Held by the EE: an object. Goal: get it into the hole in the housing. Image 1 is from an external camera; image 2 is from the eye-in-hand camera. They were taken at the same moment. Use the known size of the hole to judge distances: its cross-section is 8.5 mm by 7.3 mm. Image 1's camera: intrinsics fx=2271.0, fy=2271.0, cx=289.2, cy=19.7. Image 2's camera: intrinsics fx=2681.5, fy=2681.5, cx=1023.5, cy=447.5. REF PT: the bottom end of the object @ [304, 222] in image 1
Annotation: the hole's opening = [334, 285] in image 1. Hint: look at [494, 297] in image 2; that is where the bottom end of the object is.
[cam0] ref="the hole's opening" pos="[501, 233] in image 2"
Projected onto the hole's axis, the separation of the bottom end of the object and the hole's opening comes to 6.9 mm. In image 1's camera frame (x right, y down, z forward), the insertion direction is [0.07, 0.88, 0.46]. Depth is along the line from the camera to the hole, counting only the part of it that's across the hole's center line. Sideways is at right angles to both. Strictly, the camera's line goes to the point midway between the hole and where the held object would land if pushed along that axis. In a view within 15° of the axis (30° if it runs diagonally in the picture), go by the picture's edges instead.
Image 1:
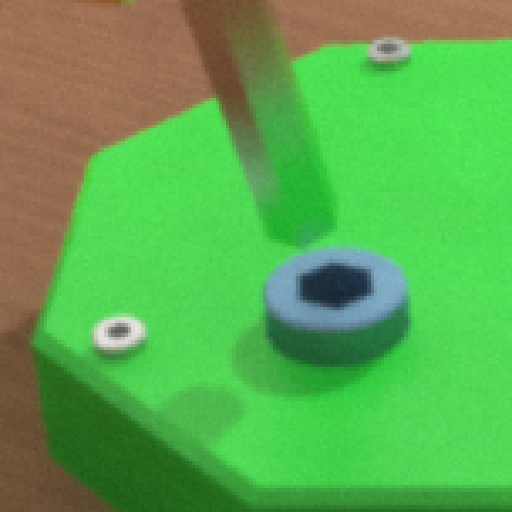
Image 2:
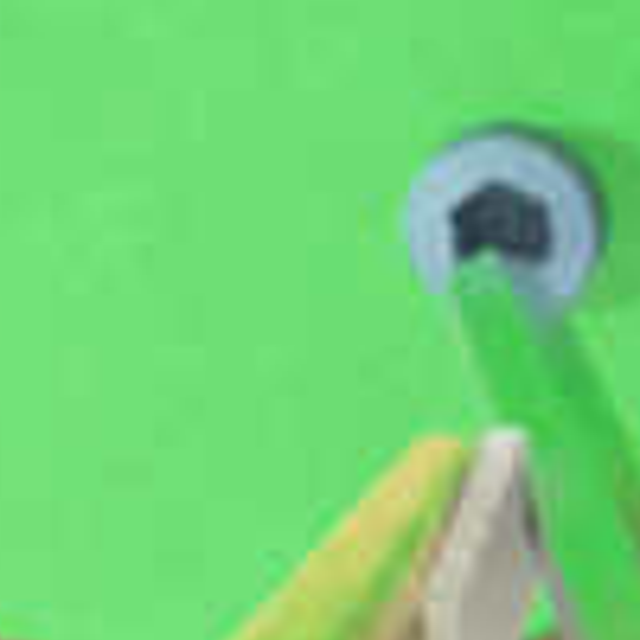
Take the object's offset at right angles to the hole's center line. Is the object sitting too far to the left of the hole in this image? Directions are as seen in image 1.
Yes
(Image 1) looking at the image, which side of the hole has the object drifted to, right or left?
left
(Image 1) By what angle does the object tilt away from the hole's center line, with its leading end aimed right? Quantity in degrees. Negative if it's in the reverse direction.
10.1
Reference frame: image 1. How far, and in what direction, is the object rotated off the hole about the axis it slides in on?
5.7 degrees clockwise
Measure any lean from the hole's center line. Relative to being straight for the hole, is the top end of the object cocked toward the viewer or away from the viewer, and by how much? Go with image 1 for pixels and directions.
Toward the viewer, 13.8°
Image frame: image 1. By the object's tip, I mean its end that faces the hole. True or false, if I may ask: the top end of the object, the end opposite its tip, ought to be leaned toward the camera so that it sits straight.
False
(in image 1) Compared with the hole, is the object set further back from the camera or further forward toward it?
Further back
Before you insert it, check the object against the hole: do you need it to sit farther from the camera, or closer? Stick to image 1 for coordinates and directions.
Closer
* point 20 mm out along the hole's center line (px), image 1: [321, 110]
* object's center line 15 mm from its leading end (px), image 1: [266, 115]
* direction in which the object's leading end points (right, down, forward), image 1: [0.24, 0.72, 0.65]
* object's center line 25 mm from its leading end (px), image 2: [547, 417]
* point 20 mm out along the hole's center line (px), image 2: [450, 317]
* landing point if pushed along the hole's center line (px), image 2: [510, 269]
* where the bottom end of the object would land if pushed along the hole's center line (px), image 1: [309, 281]
